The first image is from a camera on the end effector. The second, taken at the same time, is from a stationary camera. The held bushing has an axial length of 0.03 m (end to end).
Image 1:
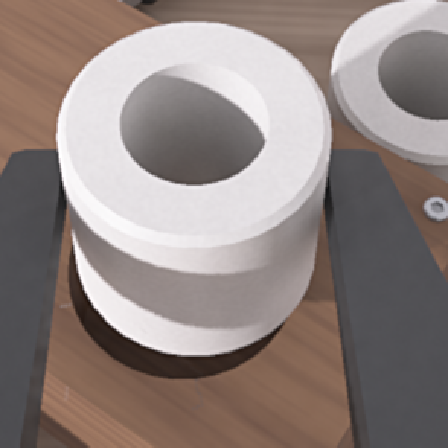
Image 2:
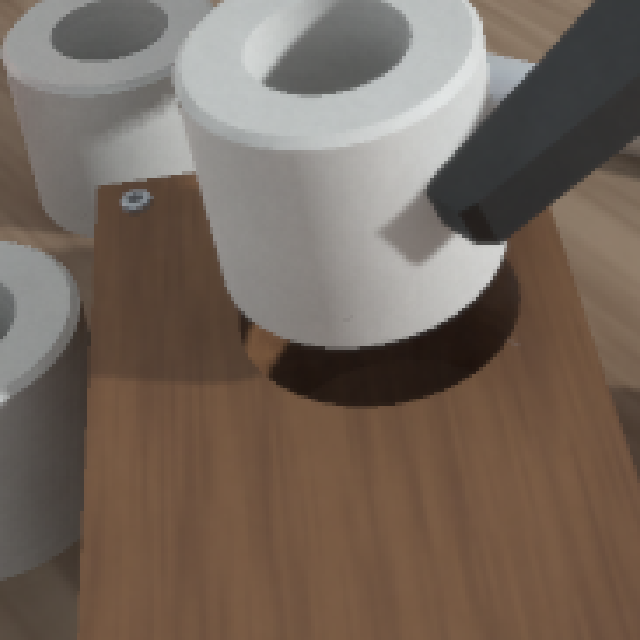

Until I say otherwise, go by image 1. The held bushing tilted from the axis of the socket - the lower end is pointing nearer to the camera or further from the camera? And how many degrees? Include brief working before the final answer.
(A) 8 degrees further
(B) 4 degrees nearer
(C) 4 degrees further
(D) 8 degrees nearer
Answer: If it were straight, the held bushing would be seen about 26° from end-on
It's seen about 30° from end-on
Its top leans 30 - 26 = 4° further from the camera, so its lower end points nearer to the camera
So: B
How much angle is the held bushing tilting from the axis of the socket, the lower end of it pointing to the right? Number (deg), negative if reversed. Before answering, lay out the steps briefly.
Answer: Lower end at (195, 242)
20 mm back along its center line: (194, 165)
If it were straight, that would be at (195, 172)
The difference has a component of 0.4 px to the left
At about 7.64 px/mm, that's 0.4 / 7.64 = 0.1 mm
Its top leans asin(0.1 / 20) = 0° that way
So: 0
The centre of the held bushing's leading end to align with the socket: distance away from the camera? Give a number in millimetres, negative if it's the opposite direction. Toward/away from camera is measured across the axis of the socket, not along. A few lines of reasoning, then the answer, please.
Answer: Image 1: lower end at (195, 242), socket at (183, 266)
Image 2: lower end at (364, 243), socket at (380, 303)
Let g be the gap along the axis, d the offset away from image 1's camera, and s the offset to the right in image 1
s ≈ 1.9 mm
In image 1 it looks 3.4 mm out along the axis: 0.43 g + 0.9 d - 0.01 s = 3.4
In image 2 it looks 7.5 mm out along the axis: 0.74 g - 0.41 d + 0.53 s = 7.5
Solving: g = 8.6 mm, d = -0.3 mm
So: 0.3
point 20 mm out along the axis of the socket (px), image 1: (181, 202)
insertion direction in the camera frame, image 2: [0.04, 0.82, 0.57]
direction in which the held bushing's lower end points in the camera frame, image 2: [0.08, 0.79, 0.60]
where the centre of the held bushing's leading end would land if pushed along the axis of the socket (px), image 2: (371, 295)
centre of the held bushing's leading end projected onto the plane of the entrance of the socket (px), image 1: (195, 268)
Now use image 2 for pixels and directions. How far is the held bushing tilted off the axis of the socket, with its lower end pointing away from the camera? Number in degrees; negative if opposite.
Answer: 2
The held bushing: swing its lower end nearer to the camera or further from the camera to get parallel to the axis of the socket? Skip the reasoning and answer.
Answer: nearer
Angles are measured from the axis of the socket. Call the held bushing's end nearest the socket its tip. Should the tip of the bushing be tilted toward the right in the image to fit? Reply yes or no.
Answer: no
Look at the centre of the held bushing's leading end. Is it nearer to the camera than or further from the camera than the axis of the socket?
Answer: further
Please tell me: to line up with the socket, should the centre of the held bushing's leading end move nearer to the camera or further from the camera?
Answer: nearer
